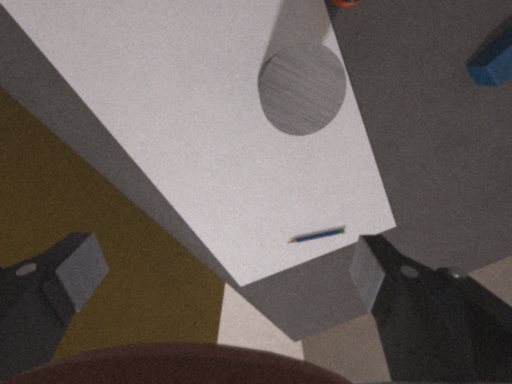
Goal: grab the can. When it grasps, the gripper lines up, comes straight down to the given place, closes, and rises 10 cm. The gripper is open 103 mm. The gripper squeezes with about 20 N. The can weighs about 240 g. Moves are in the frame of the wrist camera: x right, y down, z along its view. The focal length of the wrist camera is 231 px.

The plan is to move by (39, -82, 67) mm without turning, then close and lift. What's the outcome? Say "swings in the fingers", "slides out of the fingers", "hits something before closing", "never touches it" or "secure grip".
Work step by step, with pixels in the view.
Open fingertips: (222, 109) and (368, 111)
Their height above the table: 118 mm
Way in: clear.
The fingers overlap it by 16 mm from their tips.
Width at the pads: 52 mm
Once gripped, the pads press on it about 5° from head-on.
Weight: about 240 g
Center of mass: (288, 85), 13 mm horizontally from the middle of where it's gripped
The pads can hold that.
Answer: secure grip

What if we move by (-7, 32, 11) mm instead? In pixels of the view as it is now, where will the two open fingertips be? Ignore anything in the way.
(101, 316) and (327, 317)

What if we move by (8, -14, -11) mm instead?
(103, 220) and (386, 222)

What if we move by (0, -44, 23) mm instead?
(132, 154) and (333, 156)

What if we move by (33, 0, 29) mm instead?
(201, 237) and (392, 239)

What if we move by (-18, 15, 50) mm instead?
(126, 256) and (291, 257)

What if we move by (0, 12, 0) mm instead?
(102, 281) and (353, 282)

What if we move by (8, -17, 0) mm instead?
(121, 211) and (372, 213)
